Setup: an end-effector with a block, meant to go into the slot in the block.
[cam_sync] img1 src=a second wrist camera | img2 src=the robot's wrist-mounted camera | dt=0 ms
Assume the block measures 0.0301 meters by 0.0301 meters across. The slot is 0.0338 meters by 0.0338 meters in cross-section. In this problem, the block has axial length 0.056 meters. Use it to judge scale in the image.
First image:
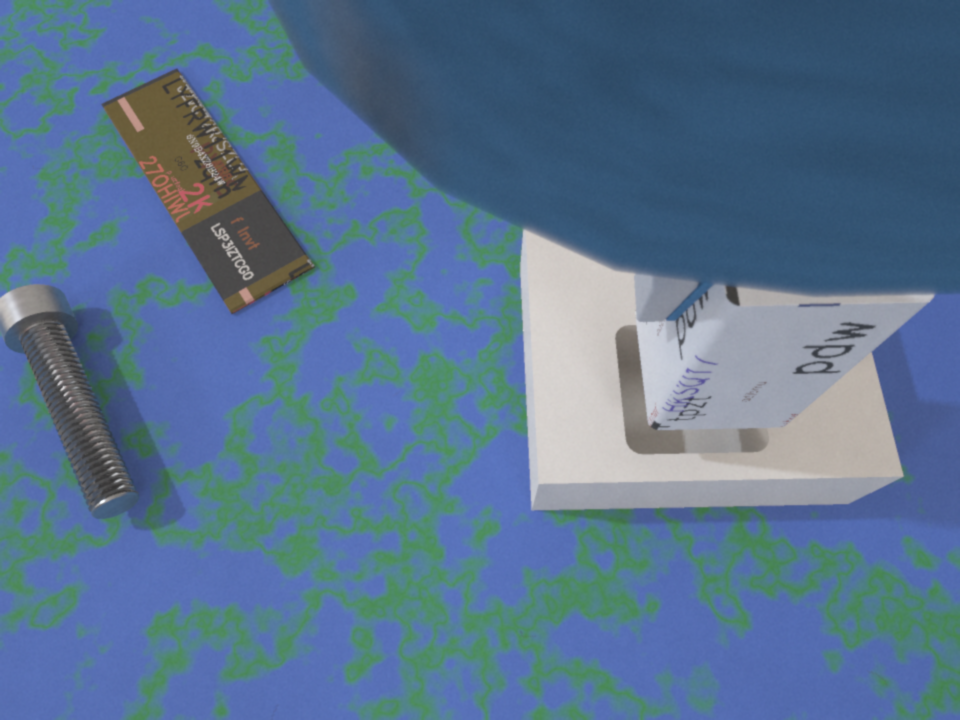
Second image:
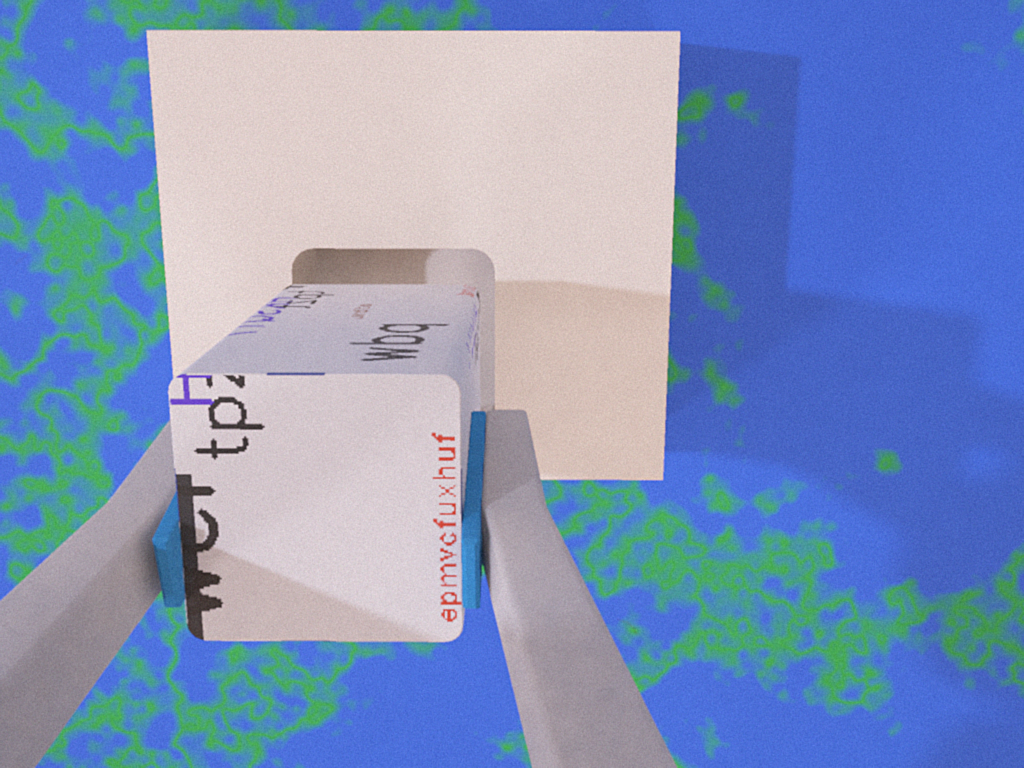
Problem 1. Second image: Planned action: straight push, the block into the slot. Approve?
No. Shift the block 0.14 cm up in the image. Then slide it straight in.
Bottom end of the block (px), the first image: (709, 364)
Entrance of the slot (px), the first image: (689, 386)
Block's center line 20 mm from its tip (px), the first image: (737, 323)
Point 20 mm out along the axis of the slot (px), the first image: (713, 352)
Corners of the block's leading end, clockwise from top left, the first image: (634, 305), (765, 303), (789, 427), (648, 430)
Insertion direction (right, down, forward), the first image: [0.01, 0.40, 0.91]
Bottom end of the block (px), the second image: (383, 380)
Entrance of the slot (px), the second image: (395, 348)
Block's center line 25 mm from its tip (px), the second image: (360, 427)
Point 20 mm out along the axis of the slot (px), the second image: (381, 377)
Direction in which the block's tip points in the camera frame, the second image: [0.01, -0.25, 0.97]
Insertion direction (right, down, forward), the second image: [0.00, -0.25, 0.97]
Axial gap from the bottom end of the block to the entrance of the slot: 1.66 cm
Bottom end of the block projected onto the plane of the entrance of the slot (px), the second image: (394, 356)
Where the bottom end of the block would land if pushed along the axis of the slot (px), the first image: (690, 391)
